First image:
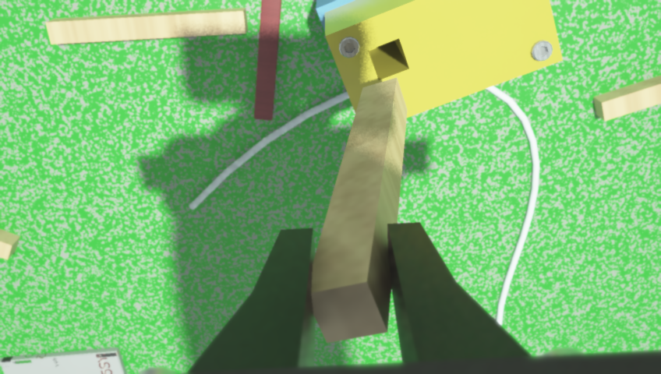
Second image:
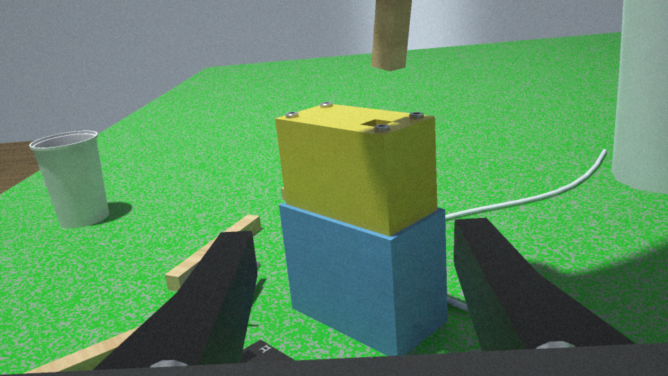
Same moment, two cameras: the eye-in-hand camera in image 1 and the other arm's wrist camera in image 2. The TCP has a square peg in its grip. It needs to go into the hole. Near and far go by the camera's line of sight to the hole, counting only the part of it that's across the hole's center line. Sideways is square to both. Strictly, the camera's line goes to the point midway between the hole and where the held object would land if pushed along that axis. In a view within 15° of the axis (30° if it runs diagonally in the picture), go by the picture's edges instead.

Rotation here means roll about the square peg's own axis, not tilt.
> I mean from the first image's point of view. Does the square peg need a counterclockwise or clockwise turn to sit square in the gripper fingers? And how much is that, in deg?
16.7° clockwise

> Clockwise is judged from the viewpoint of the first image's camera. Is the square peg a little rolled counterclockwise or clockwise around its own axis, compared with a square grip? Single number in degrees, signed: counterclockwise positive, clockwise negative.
16.7
